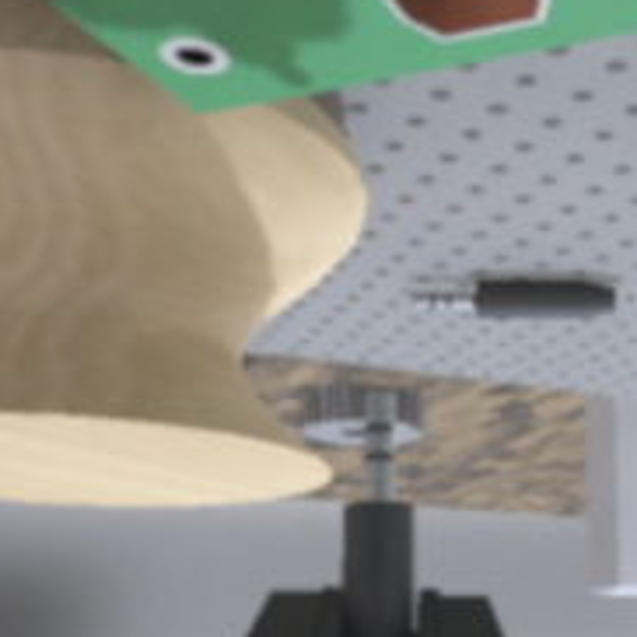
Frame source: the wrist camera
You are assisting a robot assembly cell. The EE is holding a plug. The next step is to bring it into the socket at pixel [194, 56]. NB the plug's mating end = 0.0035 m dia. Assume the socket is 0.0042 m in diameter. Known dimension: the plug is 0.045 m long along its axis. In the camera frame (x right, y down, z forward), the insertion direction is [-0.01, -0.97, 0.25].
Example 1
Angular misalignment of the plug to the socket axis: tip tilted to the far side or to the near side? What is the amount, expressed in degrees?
Far side, 2 deg
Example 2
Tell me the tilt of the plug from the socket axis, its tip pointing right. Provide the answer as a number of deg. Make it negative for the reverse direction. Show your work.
Tip at [379, 393]
20 mm back along its center line: [378, 557]
If it were straight, that would be at [375, 558]
The difference has a component of 3.1 px right
At about 8.56 px/mm, that's 3.1 / 8.56 = 0.4 mm
Its rear end leans asin(0.4 / 20) = 1° that way, so its tip points left
Answer: -1
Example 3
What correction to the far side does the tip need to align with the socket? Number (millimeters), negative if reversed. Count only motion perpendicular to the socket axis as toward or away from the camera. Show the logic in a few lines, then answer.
Tip at [379, 393], socket at [194, 56]
Gap along the axis ≈ 33.4 mm
Pushed straight in, it lands at [386, 144]
Its miss has a component of 67.6 px to the far side
Scale that way ≈ 4.0 px/mm
Offset = 67.6 / 4.0 = 16.9 mm
Answer: -16.9
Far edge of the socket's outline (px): [196, 66]
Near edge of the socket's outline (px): [193, 46]
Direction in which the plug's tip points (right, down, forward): [-0.04, -0.96, 0.28]
